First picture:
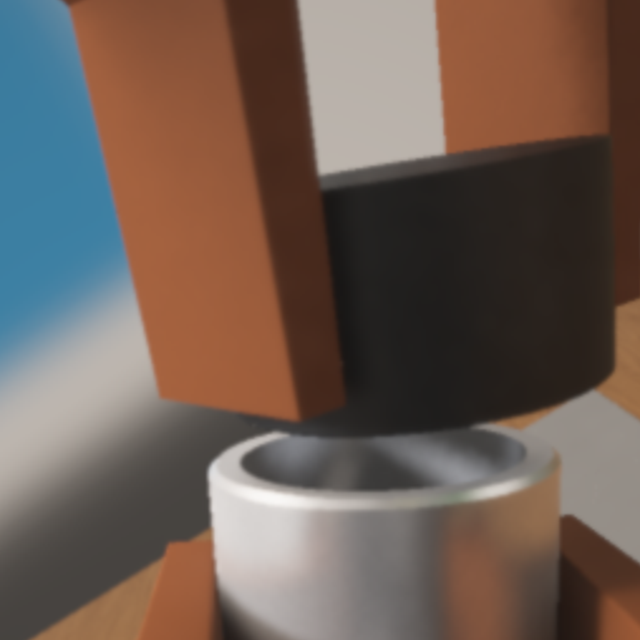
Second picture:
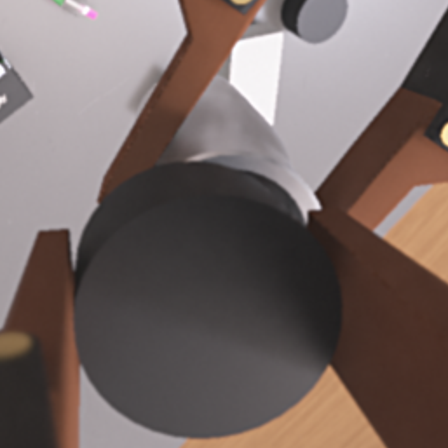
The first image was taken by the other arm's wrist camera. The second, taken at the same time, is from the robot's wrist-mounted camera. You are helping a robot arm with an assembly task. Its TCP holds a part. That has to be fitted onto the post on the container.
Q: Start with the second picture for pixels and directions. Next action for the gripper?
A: Tilt the part's back end 5° left, pivoting on its leading end. Move the part 7.7 mm right and 0.7 mm closer to the camera. Then guide it straight on.
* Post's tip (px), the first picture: x=379, y=453
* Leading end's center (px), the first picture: x=416, y=382
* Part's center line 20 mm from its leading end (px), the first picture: x=398, y=180
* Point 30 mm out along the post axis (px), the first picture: x=370, y=131
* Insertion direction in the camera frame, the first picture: [0.08, 0.95, 0.30]
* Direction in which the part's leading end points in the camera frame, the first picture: [0.16, 0.92, 0.35]
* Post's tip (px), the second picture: x=226, y=245
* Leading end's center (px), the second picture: x=186, y=269
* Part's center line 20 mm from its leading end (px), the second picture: x=205, y=320
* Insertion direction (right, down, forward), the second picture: [0.10, -0.31, 0.94]
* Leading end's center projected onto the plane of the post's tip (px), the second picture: x=184, y=257
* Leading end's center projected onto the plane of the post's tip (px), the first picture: x=417, y=436
